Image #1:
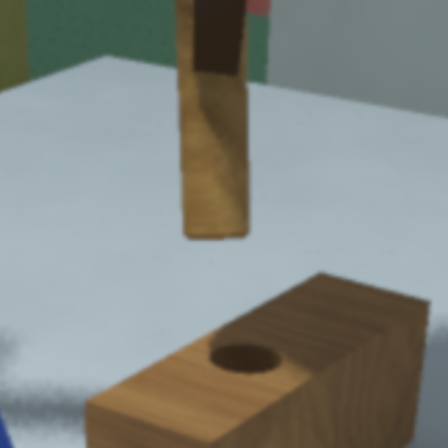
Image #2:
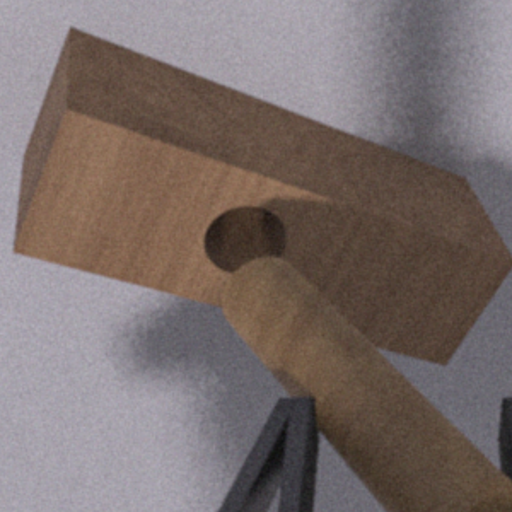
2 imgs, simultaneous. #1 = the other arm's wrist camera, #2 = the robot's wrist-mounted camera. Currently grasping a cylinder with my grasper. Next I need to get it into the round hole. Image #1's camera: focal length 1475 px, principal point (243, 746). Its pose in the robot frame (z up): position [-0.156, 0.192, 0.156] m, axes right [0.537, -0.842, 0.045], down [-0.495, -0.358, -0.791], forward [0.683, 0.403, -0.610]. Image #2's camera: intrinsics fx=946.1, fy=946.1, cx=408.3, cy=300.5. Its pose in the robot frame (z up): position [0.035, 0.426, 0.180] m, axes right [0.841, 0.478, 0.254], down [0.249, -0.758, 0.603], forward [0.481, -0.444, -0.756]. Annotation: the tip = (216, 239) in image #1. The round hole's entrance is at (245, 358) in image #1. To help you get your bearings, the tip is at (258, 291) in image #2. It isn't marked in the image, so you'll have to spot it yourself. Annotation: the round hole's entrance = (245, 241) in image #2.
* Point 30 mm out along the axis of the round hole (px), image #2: (269, 345)
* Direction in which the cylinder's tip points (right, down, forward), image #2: [-0.53, -0.46, 0.71]
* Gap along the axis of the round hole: 24.2 mm
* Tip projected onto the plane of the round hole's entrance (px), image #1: (212, 357)
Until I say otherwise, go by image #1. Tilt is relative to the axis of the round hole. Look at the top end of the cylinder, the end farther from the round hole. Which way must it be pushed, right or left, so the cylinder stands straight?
Right
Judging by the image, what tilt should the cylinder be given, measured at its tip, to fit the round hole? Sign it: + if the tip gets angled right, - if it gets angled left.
-4°
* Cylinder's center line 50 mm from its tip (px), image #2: (429, 477)
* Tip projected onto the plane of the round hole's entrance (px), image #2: (239, 210)
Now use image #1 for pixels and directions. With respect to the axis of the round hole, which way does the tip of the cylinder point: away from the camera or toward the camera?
Toward
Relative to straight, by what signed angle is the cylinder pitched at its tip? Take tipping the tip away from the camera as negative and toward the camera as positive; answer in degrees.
+18°
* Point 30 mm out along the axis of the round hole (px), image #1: (252, 211)
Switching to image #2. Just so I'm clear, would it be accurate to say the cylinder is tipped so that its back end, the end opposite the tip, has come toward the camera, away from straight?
Yes
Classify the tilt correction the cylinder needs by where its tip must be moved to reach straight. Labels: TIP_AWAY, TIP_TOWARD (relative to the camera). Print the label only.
TIP_TOWARD
